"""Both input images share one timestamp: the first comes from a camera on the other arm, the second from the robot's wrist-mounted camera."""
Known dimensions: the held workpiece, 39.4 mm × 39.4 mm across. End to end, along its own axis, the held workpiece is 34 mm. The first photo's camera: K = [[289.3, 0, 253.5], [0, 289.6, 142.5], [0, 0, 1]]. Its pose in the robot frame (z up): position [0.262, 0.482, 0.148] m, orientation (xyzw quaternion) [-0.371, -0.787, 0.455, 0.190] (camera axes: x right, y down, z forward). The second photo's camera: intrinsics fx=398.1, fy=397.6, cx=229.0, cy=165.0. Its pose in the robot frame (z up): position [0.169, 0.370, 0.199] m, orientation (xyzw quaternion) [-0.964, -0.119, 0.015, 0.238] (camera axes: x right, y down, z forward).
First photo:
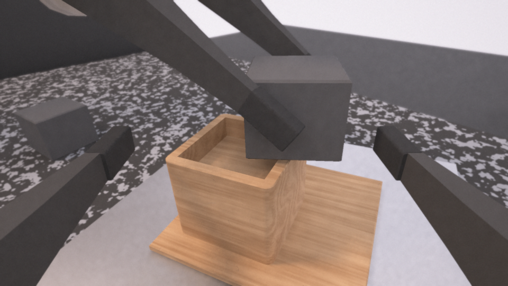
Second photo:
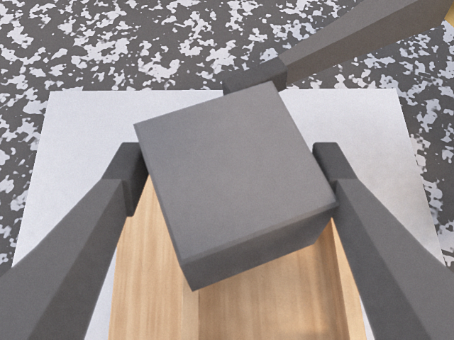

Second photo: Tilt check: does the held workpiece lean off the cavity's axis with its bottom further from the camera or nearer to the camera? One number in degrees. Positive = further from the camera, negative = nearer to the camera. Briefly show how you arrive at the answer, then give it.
If it were straight, the held workpiece would be seen about 21° from end-on
It's seen about 21° from end-on
Its rear end leans 21 - 21 = 0°
Answer: 0
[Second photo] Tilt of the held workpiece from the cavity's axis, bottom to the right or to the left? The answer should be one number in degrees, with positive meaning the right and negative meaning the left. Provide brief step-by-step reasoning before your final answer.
Bottom at [230, 210]
30 mm back along its center line: [231, 168]
If it were straight, that would be at [234, 168]
The difference has a component of 2.8 px to the left
At about 3.91 px/mm, that's 2.8 / 3.91 = 0.7 mm
Its rear end leans asin(0.7 / 30) = 1° that way, so its bottom points to the right
Answer: 1
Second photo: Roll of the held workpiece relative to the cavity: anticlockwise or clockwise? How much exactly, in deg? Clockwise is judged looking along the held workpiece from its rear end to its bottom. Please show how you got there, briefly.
Across its bottom, its midline runs from [174, 231] to [283, 191]
Matched to the cavity, that would run from [172, 212] to [289, 208]
So it's rolled about 19° anticlockwise
Answer: 19° anticlockwise
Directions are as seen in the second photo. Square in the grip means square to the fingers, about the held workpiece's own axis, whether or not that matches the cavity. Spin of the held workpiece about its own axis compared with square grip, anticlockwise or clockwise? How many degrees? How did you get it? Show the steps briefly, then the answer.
Across its bottom, its midline runs from [174, 231] to [283, 191]
Square in the fingers, that would run from [172, 210] to [289, 210]
So it's rolled about 21° anticlockwise
Answer: 21° anticlockwise
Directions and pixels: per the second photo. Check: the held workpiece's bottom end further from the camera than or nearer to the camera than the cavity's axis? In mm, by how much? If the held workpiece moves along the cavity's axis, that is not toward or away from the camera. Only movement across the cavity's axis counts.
17.6 mm further
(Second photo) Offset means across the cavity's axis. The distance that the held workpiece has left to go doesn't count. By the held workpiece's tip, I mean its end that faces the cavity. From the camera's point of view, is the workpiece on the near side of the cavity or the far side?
The far side.
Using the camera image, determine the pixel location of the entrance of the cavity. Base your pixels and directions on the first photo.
[241, 142]
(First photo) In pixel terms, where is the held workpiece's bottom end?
[292, 138]
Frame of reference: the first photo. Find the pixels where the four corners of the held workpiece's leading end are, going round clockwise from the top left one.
[256, 121], [328, 122], [338, 161], [248, 158]
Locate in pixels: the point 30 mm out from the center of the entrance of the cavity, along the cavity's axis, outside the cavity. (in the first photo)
[237, 82]
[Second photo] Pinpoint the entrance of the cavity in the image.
[269, 278]
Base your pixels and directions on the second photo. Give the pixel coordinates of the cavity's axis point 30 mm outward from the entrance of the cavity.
[284, 252]
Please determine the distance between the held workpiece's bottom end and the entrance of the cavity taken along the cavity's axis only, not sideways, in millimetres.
1.0
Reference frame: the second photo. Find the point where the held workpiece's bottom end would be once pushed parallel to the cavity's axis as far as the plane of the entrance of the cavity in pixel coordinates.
[230, 211]
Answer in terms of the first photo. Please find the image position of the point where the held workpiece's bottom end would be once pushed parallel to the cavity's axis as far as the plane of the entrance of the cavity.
[292, 140]
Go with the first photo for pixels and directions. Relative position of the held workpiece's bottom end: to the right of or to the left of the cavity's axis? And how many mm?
24.3 mm right
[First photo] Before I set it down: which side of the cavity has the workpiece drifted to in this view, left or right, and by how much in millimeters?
Right, 24.3 millimeters
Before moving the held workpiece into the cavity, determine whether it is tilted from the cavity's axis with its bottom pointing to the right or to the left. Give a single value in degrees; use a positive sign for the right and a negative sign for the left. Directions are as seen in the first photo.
0
